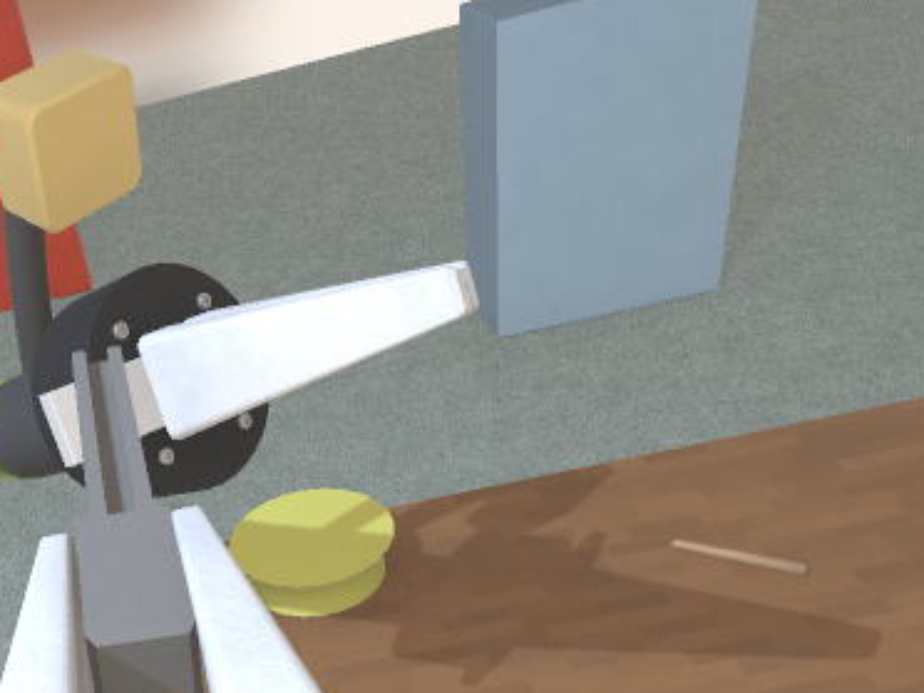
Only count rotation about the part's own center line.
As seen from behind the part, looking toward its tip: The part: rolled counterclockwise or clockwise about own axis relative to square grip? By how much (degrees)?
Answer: 4° clockwise

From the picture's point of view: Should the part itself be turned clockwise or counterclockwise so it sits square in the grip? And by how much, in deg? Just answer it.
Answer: 4° counterclockwise
